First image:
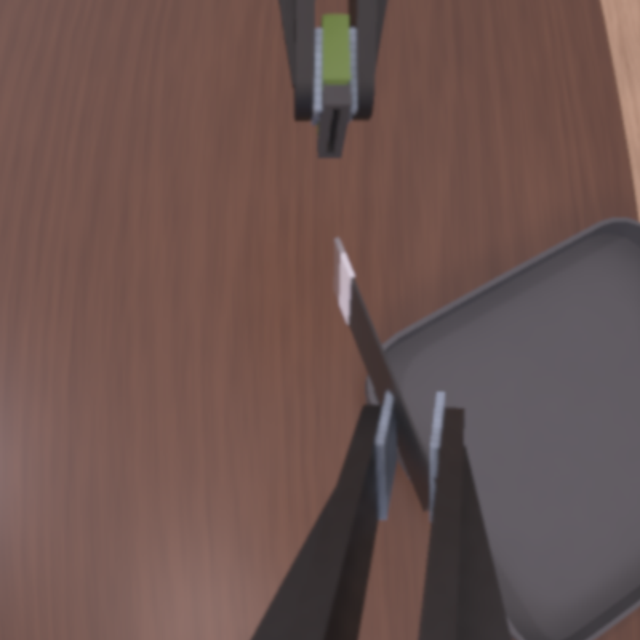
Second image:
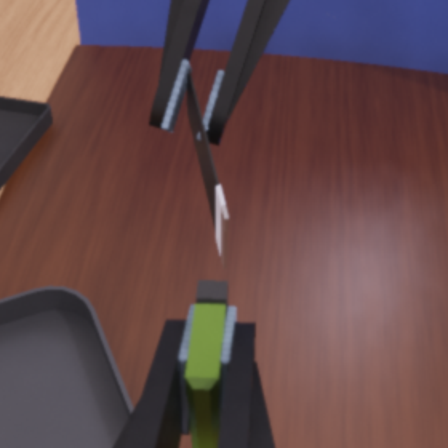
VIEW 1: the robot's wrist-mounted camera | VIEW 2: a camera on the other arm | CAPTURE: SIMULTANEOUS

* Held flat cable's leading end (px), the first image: [336, 265]
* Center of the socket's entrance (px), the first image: [333, 133]
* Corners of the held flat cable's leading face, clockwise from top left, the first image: [334, 238], [338, 237], [337, 288], [333, 290]
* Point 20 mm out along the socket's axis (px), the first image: [336, 213]
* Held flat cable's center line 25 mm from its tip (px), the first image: [375, 362]
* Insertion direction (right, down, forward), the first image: [-0.07, -0.99, 0.08]
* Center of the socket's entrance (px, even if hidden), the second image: [214, 325]
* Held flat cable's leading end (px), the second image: [226, 245]
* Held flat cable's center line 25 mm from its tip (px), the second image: [207, 167]
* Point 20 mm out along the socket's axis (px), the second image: [221, 260]
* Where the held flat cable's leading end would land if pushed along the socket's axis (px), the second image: [215, 340]
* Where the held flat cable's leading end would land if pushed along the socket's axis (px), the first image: [331, 142]
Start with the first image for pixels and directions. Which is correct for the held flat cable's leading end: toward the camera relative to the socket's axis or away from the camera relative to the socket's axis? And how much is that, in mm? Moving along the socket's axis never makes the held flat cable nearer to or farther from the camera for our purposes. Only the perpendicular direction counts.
4.8 mm away
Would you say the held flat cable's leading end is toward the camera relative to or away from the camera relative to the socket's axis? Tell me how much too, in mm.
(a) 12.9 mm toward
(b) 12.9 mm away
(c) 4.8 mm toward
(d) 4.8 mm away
d
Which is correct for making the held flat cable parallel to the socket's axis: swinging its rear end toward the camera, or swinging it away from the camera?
Away
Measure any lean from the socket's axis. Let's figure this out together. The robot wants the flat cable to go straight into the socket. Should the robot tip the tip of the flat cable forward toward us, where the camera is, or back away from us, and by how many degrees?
Forward toward us, 13 degrees.
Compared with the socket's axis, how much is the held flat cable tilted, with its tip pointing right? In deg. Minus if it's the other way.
-16
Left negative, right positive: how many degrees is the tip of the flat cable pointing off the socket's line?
-16°
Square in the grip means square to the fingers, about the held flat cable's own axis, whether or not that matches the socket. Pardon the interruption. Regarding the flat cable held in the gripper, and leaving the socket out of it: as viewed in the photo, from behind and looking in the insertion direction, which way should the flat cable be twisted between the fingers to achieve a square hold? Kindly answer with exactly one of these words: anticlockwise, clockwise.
anticlockwise
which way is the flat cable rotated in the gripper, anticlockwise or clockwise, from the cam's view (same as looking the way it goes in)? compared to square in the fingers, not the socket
clockwise
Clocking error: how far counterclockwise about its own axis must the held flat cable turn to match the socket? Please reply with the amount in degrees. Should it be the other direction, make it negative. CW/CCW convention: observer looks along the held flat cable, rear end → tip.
-1
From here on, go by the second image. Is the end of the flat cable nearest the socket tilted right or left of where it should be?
right
